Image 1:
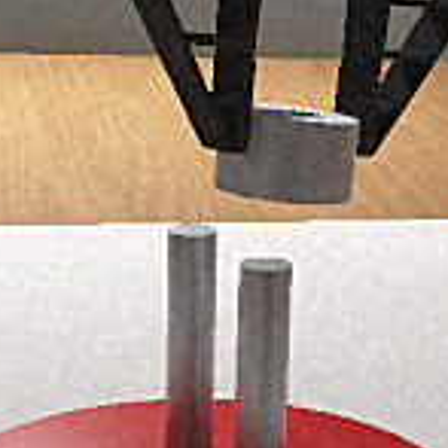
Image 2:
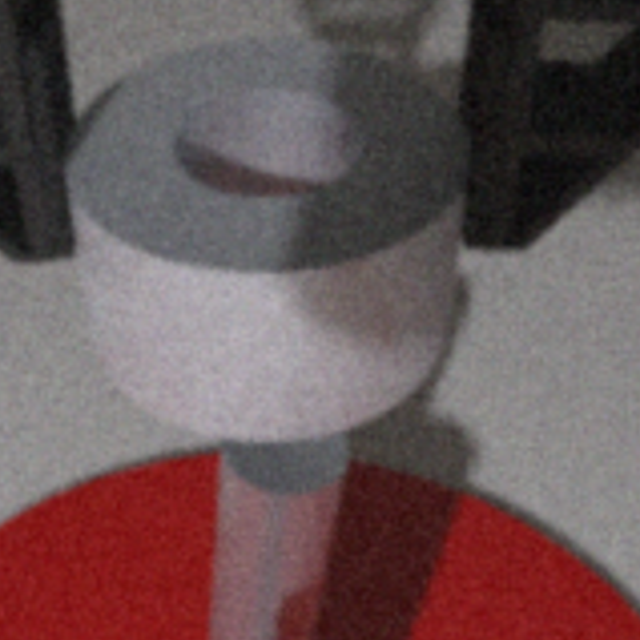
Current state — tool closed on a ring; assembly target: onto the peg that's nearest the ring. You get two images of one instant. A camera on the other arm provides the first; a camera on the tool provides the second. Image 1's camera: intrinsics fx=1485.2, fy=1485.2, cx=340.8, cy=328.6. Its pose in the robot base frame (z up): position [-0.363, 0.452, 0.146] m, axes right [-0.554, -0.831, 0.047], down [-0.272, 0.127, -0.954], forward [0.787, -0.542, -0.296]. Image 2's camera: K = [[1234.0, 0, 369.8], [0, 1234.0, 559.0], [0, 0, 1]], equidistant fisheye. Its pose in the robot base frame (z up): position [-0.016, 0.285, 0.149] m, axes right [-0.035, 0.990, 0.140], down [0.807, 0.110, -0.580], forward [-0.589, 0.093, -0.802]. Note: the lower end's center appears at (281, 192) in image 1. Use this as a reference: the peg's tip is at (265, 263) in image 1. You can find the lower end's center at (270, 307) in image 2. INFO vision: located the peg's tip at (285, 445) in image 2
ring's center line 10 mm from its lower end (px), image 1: (286, 147)
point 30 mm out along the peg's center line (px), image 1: (270, 128)
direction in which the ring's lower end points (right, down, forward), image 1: [-0.12, 0.97, 0.23]
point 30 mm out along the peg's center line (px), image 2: (321, 188)
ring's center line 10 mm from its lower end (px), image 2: (268, 216)
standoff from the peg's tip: 0.0160 m
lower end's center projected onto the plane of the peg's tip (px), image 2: (256, 432)
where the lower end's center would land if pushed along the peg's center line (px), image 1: (279, 263)
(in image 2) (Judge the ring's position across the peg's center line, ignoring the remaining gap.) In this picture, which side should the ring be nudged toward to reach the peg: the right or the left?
It should be nudged toward the right.
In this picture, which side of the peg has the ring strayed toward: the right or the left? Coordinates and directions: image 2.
It has strayed toward the left.
